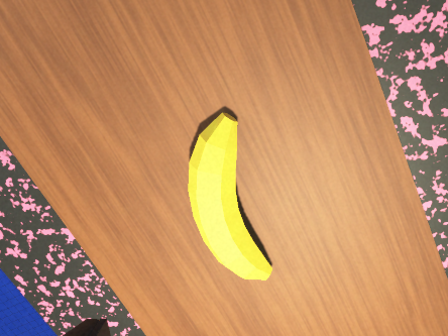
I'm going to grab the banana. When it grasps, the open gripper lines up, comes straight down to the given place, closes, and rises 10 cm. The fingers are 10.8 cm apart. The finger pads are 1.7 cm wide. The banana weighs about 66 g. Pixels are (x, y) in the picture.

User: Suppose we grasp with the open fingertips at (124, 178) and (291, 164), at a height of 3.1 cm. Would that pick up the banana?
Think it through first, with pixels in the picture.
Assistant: Way in: clear.
Between the pads: nothing. They close 0.3 cm short of it.
Answer: No
